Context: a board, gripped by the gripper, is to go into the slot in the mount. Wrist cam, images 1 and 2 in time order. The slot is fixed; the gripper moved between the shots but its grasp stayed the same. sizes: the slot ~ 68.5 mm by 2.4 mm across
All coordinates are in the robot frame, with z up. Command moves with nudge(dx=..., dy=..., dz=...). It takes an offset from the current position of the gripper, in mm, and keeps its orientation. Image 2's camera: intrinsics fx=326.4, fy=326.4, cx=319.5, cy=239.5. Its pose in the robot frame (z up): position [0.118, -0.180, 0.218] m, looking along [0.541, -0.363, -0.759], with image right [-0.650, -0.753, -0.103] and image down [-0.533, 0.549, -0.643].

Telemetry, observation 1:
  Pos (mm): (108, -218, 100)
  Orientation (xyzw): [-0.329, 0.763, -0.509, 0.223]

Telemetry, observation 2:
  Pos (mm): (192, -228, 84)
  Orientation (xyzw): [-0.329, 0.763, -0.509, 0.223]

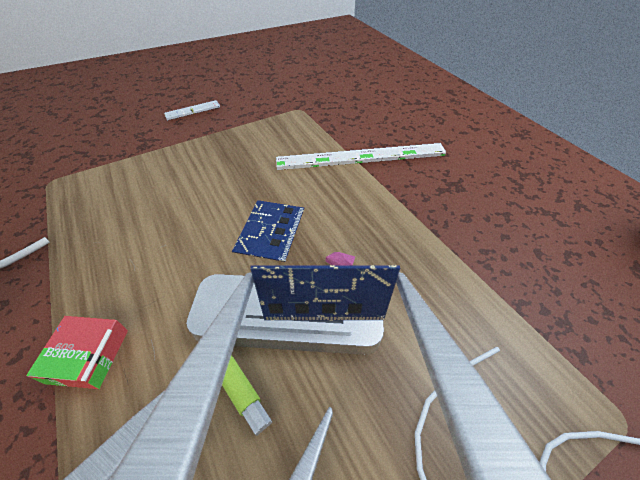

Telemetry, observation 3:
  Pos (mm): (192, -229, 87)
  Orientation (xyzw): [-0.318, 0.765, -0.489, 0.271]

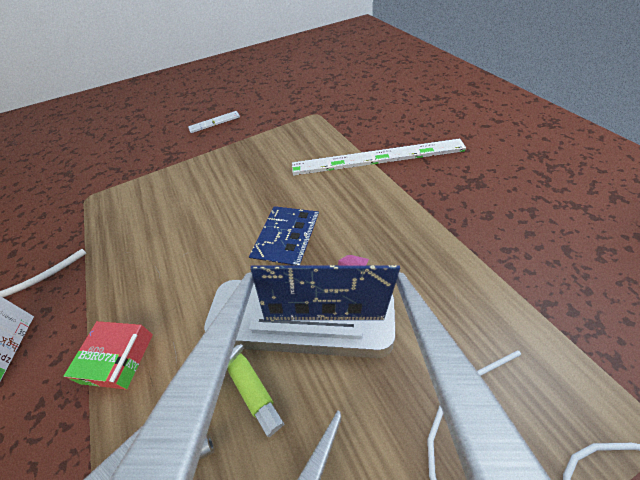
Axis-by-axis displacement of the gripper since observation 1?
(84, -11, -13)
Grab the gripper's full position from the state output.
(192, -229, 87)
